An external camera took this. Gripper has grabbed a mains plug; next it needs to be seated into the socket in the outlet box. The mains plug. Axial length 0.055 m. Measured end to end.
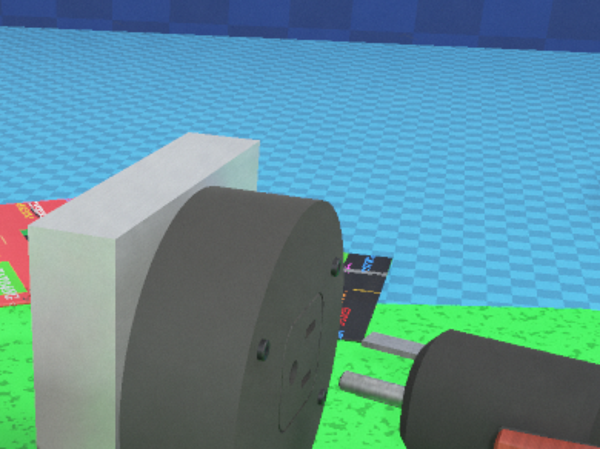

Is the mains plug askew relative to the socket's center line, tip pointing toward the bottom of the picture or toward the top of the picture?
up

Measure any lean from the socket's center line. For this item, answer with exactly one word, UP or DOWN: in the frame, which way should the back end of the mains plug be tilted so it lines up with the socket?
UP

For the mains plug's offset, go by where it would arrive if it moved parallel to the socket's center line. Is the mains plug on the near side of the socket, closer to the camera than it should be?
No

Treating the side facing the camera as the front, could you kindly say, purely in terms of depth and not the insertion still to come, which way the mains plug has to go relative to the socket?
Toward the front

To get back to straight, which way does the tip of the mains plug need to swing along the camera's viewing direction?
Toward the camera

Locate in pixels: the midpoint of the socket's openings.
(301, 362)

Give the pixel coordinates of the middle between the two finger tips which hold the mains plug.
(506, 418)

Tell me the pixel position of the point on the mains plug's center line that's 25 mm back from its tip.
(458, 399)

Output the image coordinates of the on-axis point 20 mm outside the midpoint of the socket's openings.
(389, 379)

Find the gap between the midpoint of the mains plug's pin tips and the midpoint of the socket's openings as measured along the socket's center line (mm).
9.8 mm

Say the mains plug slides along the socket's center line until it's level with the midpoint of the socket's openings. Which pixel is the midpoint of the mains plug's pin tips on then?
(312, 363)
